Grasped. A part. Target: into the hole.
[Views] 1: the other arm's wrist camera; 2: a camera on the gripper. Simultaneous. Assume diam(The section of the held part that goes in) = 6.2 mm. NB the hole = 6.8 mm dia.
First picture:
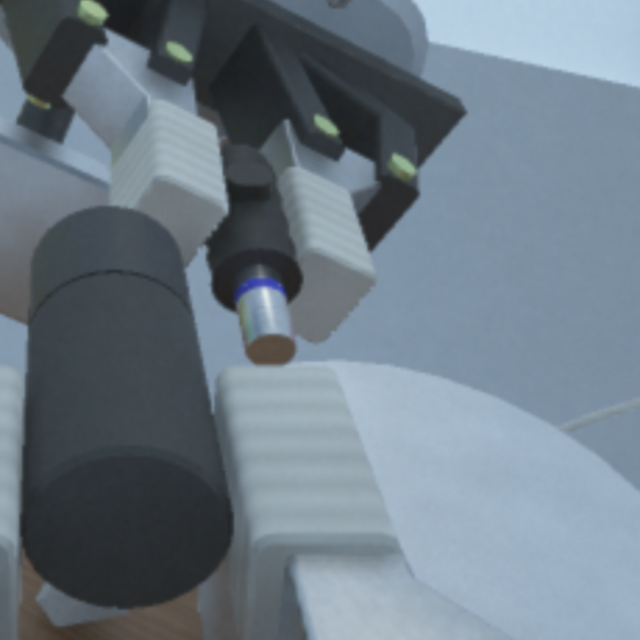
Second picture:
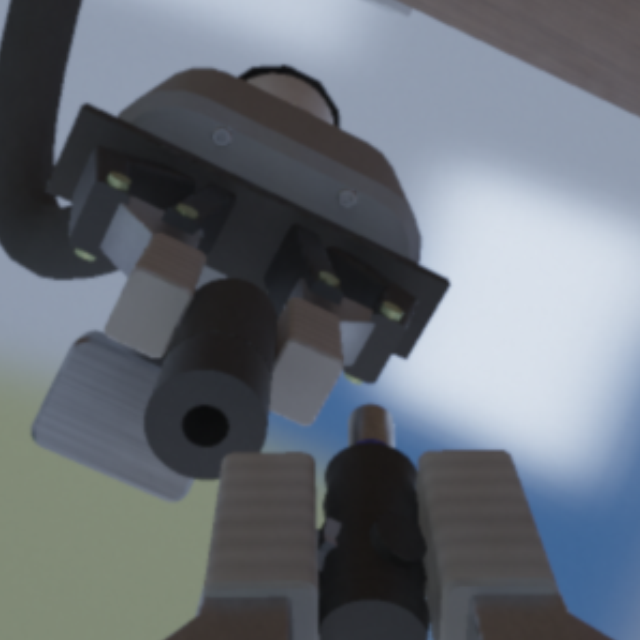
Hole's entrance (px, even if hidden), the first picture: (106, 272)
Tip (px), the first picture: (271, 351)
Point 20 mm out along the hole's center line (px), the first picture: (100, 184)
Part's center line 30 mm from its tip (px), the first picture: (236, 190)
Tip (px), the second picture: (370, 421)
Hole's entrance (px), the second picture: (205, 426)
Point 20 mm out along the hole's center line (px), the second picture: (184, 516)
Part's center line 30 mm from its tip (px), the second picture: (372, 607)
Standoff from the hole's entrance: 1.4 mm
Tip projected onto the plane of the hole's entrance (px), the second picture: (370, 415)
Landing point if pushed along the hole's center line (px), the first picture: (273, 358)

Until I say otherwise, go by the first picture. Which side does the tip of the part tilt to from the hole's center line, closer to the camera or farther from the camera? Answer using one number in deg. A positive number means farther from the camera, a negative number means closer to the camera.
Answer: 9

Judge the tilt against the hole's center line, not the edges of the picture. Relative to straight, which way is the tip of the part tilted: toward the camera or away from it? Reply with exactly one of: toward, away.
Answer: away

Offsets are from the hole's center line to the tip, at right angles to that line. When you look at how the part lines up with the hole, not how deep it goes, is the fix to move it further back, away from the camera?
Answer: No

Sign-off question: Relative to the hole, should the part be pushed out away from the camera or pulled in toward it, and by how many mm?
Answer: In toward the camera, 15.8 mm

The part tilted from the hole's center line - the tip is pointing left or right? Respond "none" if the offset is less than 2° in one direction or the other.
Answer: Left

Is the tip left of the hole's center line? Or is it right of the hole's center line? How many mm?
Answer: Right, 17.0 mm

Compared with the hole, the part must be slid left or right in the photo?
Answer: Left
